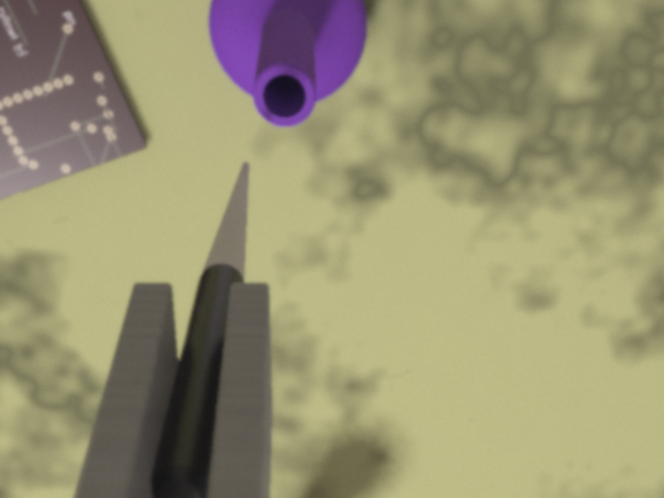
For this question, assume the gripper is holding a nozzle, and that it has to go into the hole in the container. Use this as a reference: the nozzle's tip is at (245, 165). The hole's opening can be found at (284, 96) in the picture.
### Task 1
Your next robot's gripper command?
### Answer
Tilt the nozzle's tail end 2° toward the viewer, pivoting on its leading end. Shift the nozzle 5.0 mm to the right and 9.2 mm toward the viewer. Then guide it straight in.
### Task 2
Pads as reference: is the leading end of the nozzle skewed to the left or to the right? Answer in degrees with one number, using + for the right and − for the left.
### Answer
2
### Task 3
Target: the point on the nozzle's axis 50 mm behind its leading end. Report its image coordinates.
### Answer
(214, 318)
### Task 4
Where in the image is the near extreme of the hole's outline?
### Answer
(286, 74)
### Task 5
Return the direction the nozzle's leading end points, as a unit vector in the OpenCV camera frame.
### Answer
[-0.03, -0.56, 0.83]
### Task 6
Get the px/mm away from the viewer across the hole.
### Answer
6.3
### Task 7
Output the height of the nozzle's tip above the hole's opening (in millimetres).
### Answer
8.5 mm
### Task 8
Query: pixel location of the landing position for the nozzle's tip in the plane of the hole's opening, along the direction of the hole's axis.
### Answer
(248, 148)
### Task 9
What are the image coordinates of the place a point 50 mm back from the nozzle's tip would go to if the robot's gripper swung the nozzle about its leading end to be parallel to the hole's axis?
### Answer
(226, 306)
